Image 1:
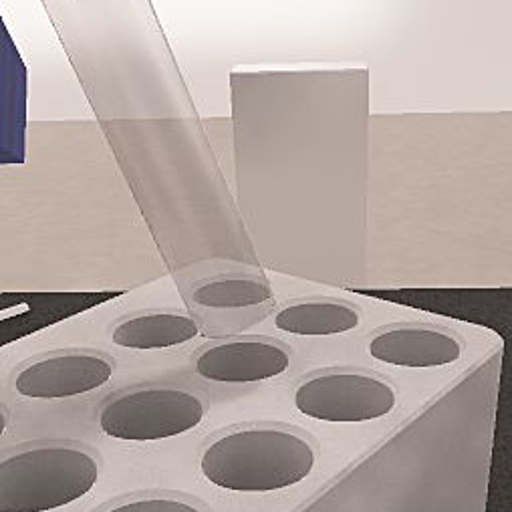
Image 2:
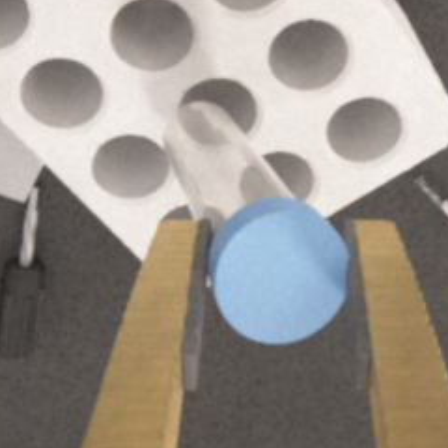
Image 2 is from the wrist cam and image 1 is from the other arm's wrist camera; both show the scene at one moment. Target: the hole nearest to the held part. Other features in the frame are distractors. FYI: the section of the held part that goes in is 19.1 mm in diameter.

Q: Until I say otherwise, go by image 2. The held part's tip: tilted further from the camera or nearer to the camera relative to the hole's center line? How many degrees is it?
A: 18° further
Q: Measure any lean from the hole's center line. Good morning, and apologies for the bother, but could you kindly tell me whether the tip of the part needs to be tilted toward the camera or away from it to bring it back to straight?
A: Toward
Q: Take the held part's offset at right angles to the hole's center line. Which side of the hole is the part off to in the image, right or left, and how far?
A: Left, 5.5 mm
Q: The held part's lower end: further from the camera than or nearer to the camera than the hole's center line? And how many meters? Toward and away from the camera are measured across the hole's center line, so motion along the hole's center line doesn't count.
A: 0.0018 m nearer
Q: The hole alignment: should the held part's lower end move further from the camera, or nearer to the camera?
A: further
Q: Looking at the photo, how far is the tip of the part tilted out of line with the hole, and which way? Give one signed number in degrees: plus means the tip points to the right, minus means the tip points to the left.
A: -8°
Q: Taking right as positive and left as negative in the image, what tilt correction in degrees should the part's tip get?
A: 8°
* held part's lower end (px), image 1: x=238, y=319
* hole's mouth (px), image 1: x=242, y=356
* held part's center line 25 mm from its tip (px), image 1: x=193, y=217
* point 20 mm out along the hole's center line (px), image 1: x=237, y=278
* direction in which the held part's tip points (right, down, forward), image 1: [0.36, 0.82, 0.44]
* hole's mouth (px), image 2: x=217, y=115
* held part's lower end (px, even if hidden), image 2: x=198, y=136
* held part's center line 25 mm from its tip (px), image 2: x=215, y=163
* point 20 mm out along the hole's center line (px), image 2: x=221, y=157
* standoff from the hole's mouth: 0.0125 m
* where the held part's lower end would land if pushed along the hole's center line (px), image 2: x=197, y=111
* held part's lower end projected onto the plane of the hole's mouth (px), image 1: x=241, y=367
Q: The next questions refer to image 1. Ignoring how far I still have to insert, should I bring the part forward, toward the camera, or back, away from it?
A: I should bring it back.
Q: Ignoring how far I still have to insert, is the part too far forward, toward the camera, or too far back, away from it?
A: It's too far forward.
